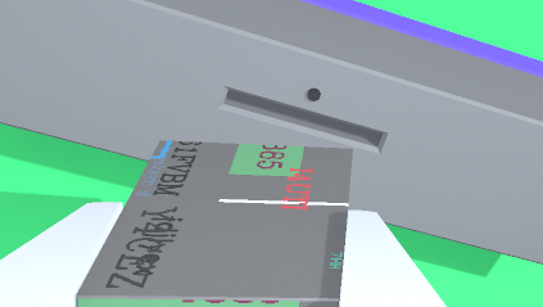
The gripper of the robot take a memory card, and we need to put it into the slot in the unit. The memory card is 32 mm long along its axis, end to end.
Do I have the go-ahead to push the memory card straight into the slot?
Not yet. Turn the memory card 15 degrees clockwise, as seen from its back end. Move the memory card 5.1 mm right and 4.5 mm farther from the camera. Then slide it straight in.

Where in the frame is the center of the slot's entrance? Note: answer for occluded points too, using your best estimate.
[304, 121]

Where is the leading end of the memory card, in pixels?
[258, 151]

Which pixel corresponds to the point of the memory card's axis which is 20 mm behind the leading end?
[232, 237]

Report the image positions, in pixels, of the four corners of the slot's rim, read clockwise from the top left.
[227, 91], [382, 135], [377, 149], [222, 105]

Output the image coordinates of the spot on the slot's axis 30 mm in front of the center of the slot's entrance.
[281, 227]

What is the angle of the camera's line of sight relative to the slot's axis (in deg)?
26

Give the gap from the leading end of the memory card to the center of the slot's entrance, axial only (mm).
20.7

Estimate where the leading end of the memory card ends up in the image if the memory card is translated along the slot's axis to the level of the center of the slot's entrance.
[277, 87]

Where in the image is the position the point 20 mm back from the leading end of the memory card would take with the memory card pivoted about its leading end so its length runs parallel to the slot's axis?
[232, 237]
